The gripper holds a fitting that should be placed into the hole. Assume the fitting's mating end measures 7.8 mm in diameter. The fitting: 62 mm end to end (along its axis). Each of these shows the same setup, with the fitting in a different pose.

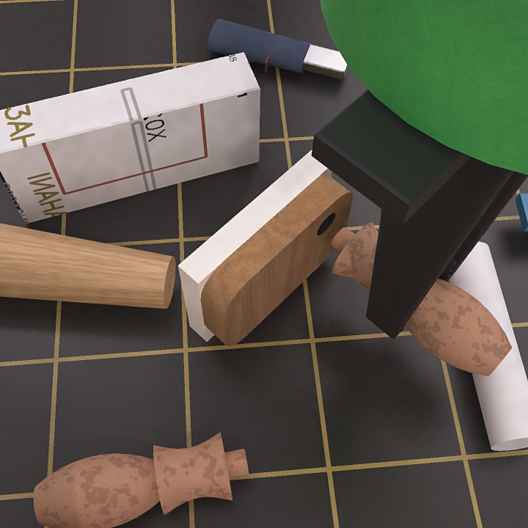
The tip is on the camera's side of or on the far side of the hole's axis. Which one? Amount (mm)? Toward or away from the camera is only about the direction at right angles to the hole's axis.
Far side, 1.5 mm
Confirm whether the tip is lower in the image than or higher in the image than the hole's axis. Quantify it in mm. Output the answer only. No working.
Lower, 0.8 mm
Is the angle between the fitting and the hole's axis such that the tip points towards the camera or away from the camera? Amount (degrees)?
Towards, 1°
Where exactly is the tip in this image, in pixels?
(337, 236)

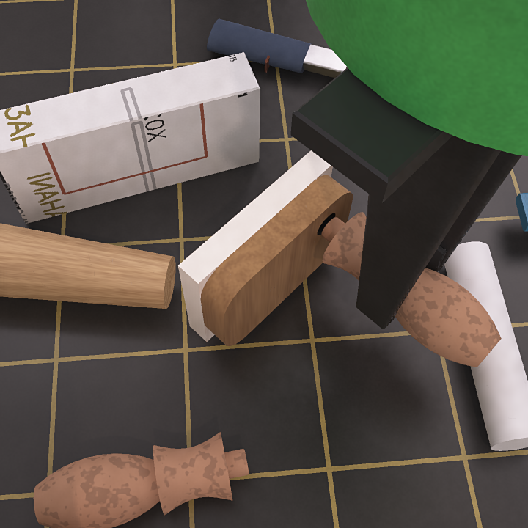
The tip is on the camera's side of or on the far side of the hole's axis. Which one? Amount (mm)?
0.0 mm
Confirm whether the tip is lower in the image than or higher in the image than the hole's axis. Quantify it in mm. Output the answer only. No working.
0.0 mm
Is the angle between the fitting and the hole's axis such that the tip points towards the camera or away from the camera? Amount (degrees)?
0°
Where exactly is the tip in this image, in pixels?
(329, 226)

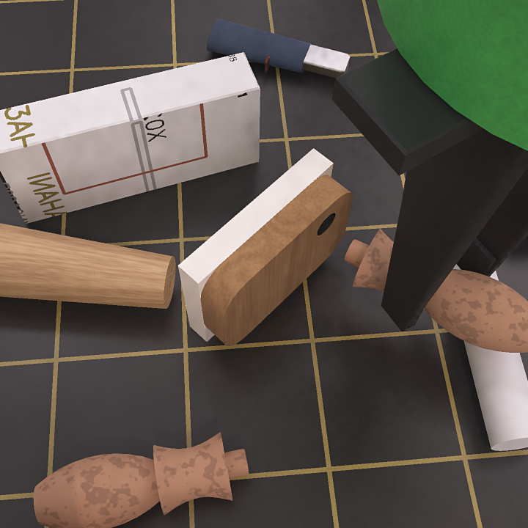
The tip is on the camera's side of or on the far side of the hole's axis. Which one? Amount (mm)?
Far side, 3.5 mm
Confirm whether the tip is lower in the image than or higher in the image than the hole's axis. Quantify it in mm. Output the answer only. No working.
Lower, 1.8 mm
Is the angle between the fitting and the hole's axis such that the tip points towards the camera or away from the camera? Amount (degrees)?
Towards, 7°
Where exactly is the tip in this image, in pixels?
(349, 249)

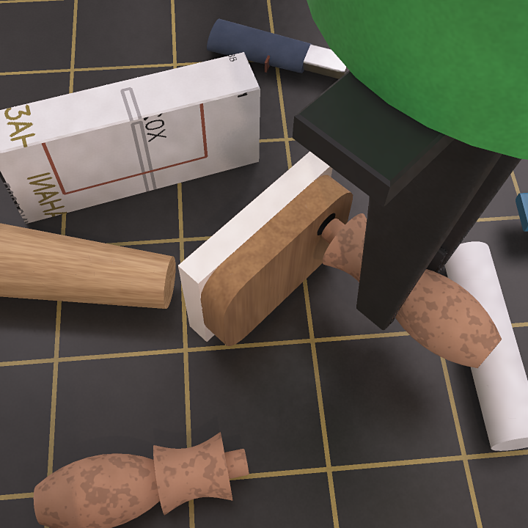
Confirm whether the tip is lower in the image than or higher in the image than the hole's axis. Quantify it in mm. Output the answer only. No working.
Lower, 0.3 mm
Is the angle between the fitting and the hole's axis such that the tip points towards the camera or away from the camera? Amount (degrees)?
0°
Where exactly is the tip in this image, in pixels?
(329, 227)

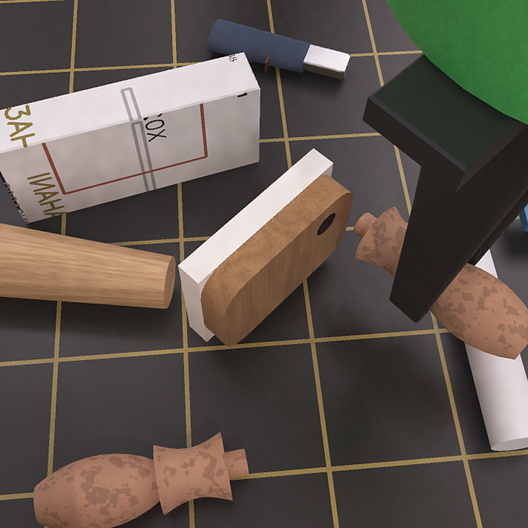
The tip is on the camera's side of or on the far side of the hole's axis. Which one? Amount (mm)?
Far side, 3.0 mm
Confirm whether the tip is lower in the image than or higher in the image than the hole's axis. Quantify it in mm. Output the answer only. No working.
Higher, 7.4 mm
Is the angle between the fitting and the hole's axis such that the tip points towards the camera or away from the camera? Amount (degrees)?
Away, 2°
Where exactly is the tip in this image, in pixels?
(360, 222)

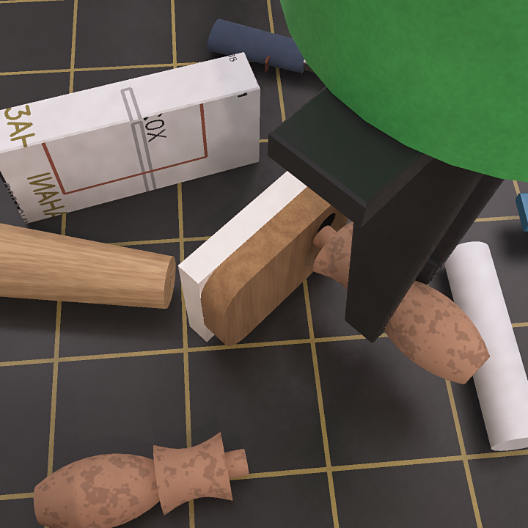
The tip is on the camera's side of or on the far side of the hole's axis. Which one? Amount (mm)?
Camera's side, 3.4 mm
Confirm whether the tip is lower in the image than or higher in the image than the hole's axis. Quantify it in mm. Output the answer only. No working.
Lower, 3.6 mm
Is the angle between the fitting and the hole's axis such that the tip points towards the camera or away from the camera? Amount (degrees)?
Away, 1°
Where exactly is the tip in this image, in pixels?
(321, 234)
